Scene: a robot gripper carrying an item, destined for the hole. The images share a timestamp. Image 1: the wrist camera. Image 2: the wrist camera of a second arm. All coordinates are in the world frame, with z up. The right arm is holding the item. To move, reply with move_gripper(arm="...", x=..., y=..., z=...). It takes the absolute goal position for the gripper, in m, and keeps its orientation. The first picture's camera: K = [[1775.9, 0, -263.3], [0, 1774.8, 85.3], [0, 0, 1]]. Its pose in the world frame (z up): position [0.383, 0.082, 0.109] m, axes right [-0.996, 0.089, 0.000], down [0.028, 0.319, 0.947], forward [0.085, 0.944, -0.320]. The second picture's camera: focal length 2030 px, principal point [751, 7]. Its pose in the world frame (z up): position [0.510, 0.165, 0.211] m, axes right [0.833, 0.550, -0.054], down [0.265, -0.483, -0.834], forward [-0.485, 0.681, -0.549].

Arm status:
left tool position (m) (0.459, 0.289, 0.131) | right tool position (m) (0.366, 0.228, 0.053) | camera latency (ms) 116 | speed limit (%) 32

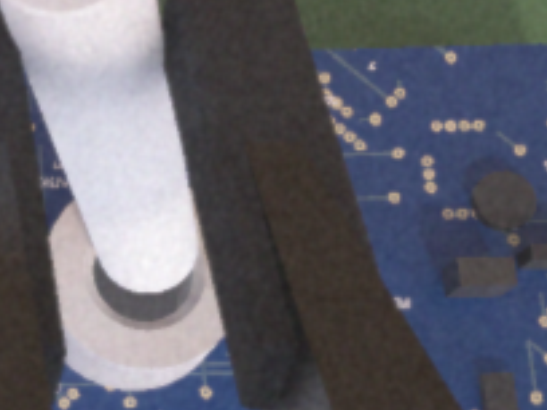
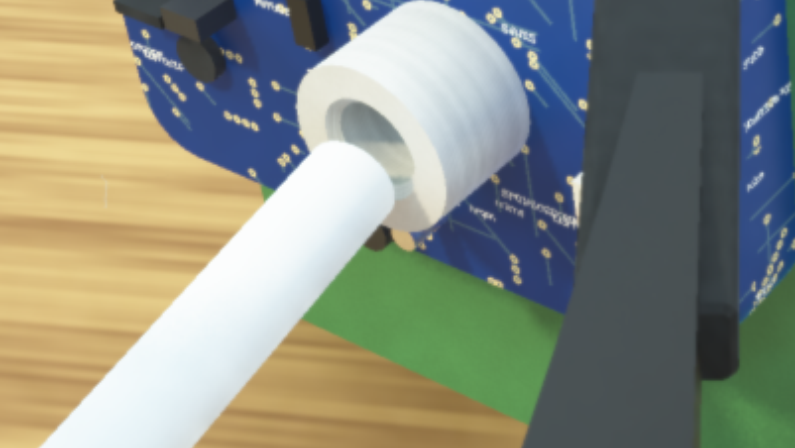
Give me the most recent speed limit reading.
32%
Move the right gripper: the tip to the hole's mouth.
move_gripper(arm="right", x=0.366, y=0.232, z=0.055)
